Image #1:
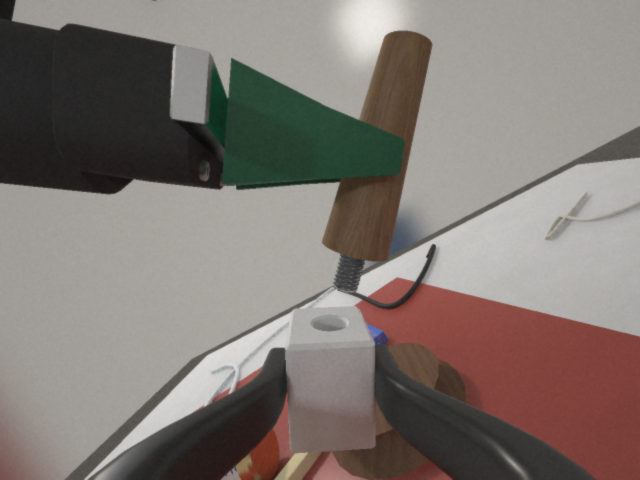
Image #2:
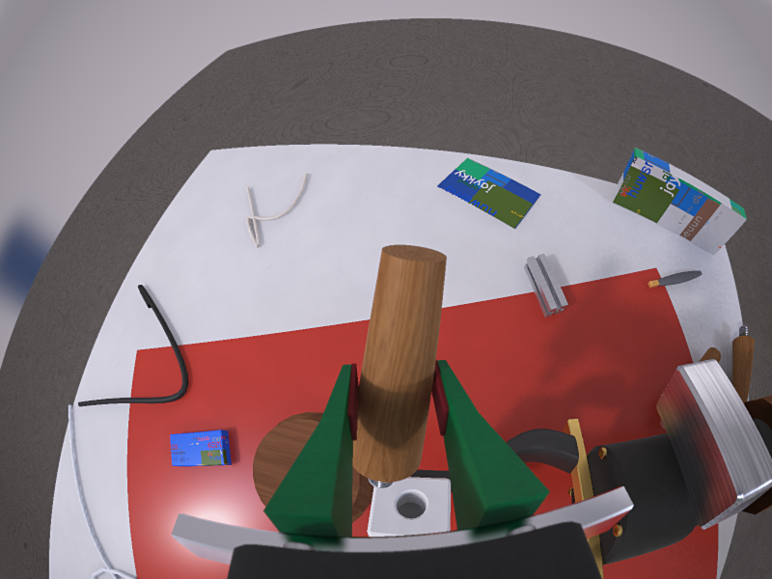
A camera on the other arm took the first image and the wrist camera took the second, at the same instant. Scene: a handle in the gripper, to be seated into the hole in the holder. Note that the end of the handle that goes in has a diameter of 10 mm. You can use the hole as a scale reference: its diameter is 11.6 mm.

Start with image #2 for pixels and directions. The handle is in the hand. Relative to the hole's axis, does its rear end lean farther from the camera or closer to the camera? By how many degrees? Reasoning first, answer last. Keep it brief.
If it were straight, the handle would be seen about 22° from end-on
It's seen about 36° from end-on
Its rear end leans 36 - 22 = 14° farther from the camera, so its tip points closer to the camera
Answer: 14° farther
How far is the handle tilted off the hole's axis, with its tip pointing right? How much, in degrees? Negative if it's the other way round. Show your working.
Tip at (381, 478)
50 mm back along its center line: (397, 374)
If it were straight, that would be at (373, 403)
The difference has a component of 22.9 px right
At about 3.78 px/mm, that's 22.9 / 3.78 = 6.1 mm
Its rear end leans asin(6.1 / 50) = 7° that way, so its tip points left
Answer: -7
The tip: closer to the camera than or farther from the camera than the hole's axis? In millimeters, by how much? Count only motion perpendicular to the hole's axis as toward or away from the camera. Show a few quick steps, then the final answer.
Image #2: tip at (381, 478), hole at (411, 504)
Image #1: tip at (345, 287), hole at (329, 322)
Let g be the gap along the axis, d the offset away from image #2's camera, and s the offset to the right in image #2
s ≈ -11.4 mm
In image #2 it looks 8.6 mm out along the axis: 0.31 g + 0.94 d + 0.14 s = 8.6
In image #1 it looks 12.7 mm out along the axis: 0.91 g + 0.06 d - 0.4 s = 12.7
Solving: g = 8.4 mm, d = 8.1 mm
Answer: 8.1 mm farther
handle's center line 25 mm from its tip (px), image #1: (361, 224)
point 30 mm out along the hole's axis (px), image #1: (327, 235)
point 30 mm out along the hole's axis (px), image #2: (415, 475)
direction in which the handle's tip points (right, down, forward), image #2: [-0.10, 0.93, 0.35]
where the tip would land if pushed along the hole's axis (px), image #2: (381, 486)
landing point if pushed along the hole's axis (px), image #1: (345, 308)
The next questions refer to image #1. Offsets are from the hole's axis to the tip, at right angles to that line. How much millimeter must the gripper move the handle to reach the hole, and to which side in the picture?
5.8 mm to the left
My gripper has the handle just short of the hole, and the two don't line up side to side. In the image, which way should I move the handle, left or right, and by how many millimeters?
Left, 5.8 mm
